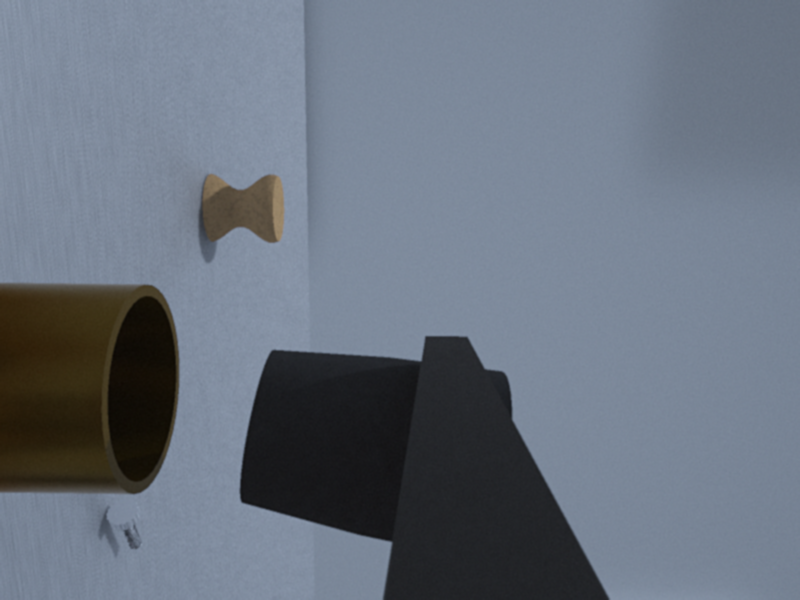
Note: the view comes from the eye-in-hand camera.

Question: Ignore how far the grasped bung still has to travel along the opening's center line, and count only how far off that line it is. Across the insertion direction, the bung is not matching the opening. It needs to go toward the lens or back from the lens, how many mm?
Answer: Toward the lens, 2.2 mm.
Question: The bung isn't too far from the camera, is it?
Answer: Yes, it is.
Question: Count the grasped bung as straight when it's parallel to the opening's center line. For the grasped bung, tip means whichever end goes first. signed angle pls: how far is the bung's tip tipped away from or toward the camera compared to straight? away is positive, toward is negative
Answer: -4°
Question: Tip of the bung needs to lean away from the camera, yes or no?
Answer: Yes
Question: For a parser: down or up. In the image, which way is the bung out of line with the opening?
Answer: down
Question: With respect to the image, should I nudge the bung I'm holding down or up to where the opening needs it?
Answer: up
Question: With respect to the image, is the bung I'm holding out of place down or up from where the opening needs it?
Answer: down
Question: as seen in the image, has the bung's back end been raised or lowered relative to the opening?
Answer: it's been lowered.
